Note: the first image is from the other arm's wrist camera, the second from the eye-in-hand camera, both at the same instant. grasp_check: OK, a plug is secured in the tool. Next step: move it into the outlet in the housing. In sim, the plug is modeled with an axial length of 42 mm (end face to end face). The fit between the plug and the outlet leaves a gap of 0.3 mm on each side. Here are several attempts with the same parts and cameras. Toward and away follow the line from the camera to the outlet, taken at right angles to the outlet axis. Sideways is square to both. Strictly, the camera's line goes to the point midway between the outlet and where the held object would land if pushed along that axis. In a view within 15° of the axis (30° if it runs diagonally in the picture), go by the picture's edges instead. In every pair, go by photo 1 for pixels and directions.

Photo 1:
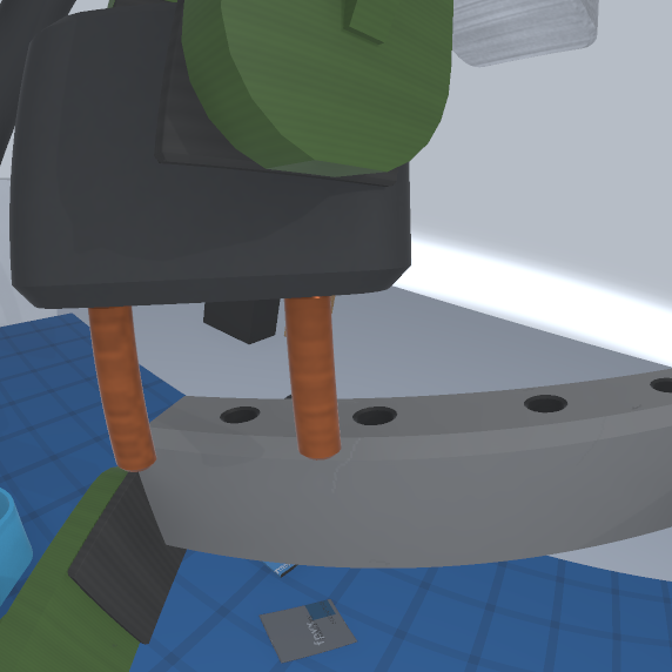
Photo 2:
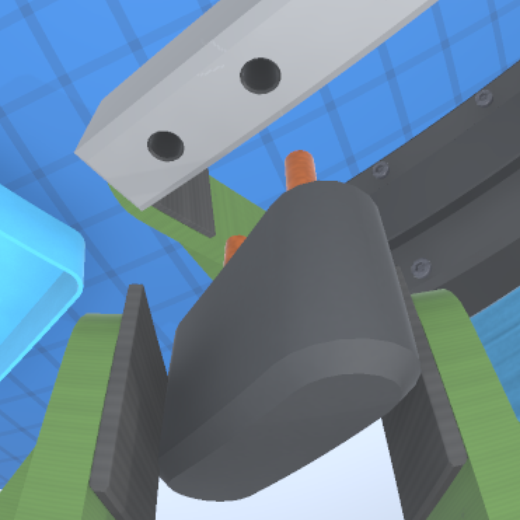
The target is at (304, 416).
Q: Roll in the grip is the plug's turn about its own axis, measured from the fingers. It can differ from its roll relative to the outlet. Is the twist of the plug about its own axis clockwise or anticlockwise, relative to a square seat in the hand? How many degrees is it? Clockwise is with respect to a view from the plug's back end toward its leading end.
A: Clockwise, 31.7°
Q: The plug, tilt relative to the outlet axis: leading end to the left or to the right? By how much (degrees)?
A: Left, 2.7°
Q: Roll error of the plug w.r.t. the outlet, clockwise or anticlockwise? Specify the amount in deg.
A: Anticlockwise, 21.0°
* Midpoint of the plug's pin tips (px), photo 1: (226, 461)
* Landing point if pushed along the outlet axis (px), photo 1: (233, 484)
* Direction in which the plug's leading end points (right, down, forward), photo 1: [0.02, 1.00, 0.06]
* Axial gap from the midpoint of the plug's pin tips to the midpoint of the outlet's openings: 3 mm

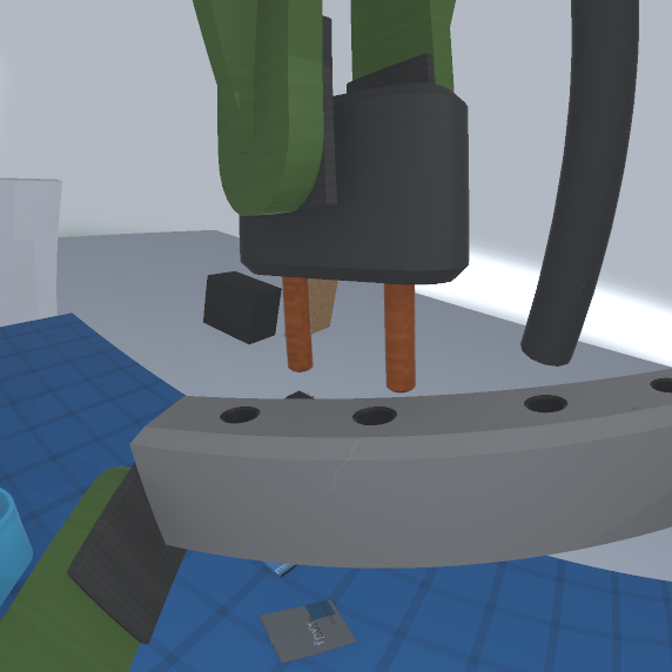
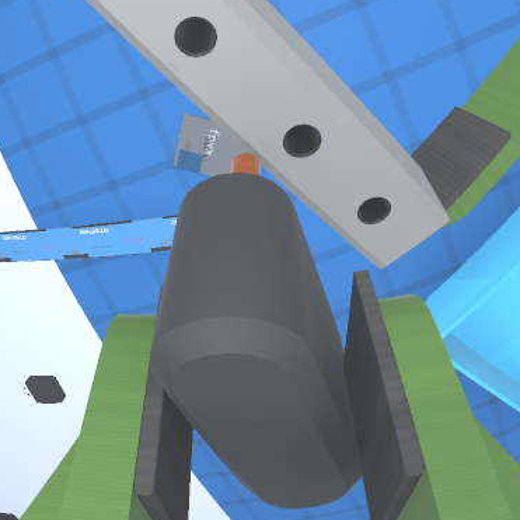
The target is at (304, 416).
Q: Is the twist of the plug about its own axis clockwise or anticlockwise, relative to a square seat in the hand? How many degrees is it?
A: Anticlockwise, 15.2°
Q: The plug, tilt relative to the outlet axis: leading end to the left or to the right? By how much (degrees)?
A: Left, 2.9°
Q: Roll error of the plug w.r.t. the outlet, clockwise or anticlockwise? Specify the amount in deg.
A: Clockwise, 24.0°
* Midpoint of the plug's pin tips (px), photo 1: (347, 378)
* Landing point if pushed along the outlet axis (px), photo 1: (347, 382)
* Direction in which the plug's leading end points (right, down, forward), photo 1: [0.00, 0.99, 0.11]
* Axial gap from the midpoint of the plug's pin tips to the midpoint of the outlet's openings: 1 mm
